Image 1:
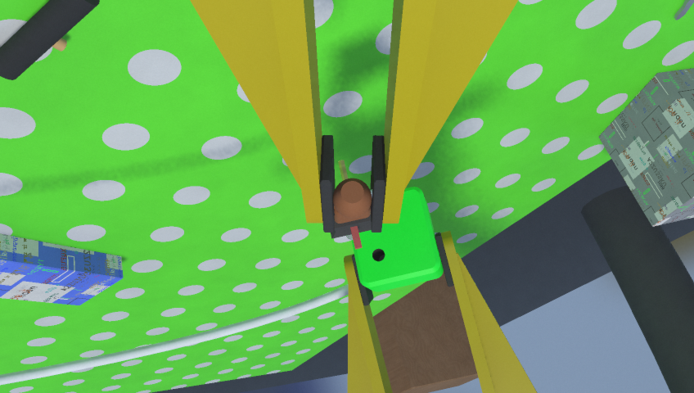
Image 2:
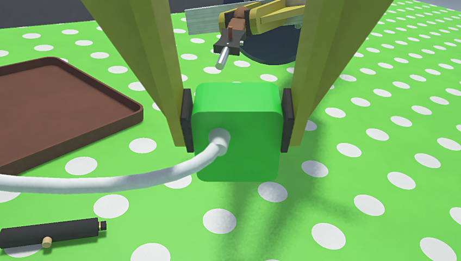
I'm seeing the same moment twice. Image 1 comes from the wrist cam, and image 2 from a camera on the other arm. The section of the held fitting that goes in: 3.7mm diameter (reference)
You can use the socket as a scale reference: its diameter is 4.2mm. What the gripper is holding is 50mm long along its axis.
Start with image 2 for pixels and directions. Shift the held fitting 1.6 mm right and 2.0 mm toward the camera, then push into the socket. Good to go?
Not yet. Swing the held fitting's rear end 12° left and 6° away from the camera, pivoting on its tip. Then make that move, and slide it straight in.
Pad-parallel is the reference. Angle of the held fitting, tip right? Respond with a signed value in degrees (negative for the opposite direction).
0
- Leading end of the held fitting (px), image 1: (352, 233)
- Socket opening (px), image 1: (378, 255)
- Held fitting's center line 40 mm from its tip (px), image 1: (352, 203)
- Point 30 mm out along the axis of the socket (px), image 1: (359, 237)
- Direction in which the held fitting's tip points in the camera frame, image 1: [0.01, 0.22, 0.98]
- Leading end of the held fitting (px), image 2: (219, 66)
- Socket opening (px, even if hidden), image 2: (221, 104)
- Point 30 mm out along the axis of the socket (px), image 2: (223, 61)
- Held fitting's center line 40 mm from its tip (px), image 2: (239, 19)
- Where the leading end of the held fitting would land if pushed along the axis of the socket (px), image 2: (216, 108)
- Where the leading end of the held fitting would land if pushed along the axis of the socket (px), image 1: (372, 250)
